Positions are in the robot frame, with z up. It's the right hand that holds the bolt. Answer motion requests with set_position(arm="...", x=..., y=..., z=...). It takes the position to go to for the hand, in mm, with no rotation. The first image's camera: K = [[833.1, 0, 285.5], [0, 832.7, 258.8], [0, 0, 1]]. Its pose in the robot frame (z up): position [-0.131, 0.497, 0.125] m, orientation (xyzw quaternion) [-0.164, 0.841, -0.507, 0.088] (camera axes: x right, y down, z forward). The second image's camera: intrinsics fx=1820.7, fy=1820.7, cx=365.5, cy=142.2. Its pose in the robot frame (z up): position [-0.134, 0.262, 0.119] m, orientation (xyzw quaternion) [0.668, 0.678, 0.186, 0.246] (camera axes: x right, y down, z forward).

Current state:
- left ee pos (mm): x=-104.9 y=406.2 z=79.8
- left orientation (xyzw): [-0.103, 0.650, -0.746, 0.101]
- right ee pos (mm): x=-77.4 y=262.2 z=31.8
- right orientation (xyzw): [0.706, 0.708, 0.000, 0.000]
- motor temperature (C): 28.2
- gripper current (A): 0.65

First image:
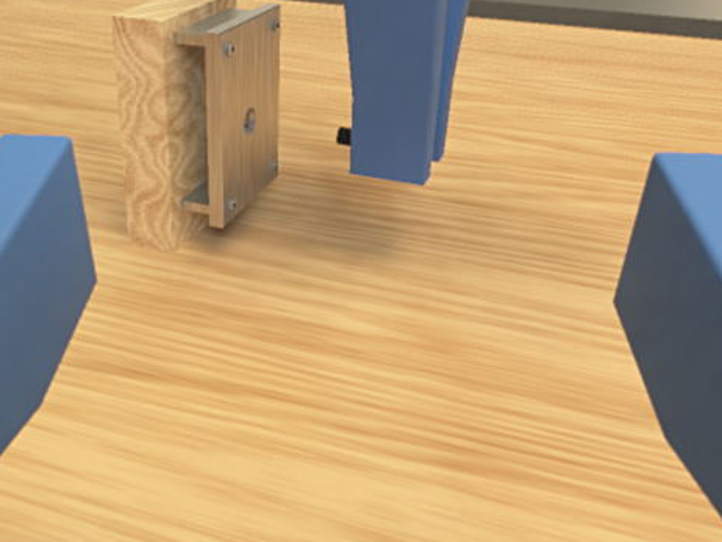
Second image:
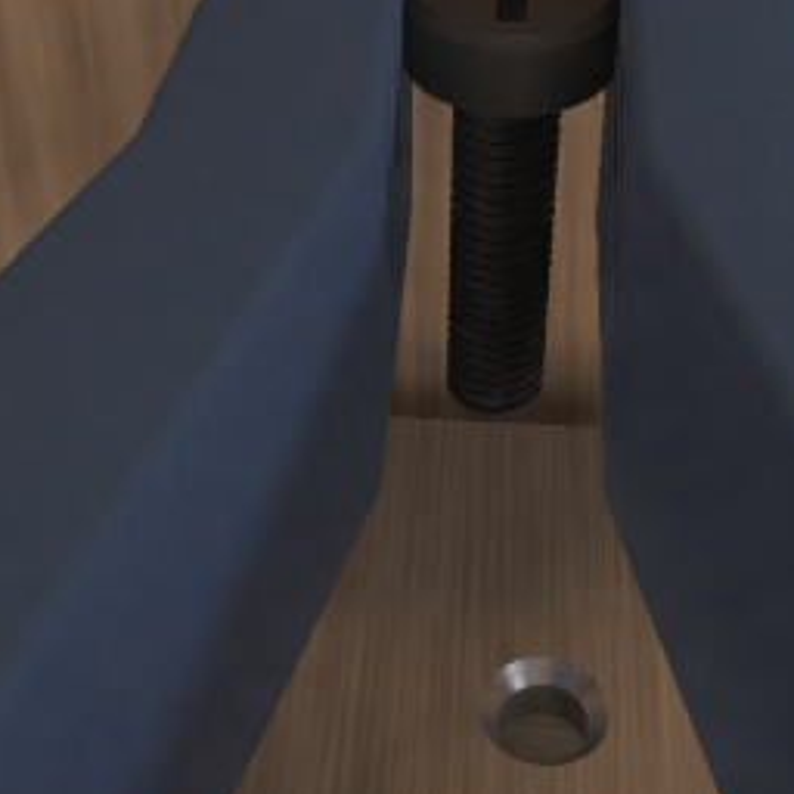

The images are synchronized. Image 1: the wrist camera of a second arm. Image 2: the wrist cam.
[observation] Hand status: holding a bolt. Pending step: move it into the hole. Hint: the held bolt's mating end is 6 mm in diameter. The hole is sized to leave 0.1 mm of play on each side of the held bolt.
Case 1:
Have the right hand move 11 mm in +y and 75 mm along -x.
set_position(arm="right", x=-152.4, y=273.2, z=31.8)
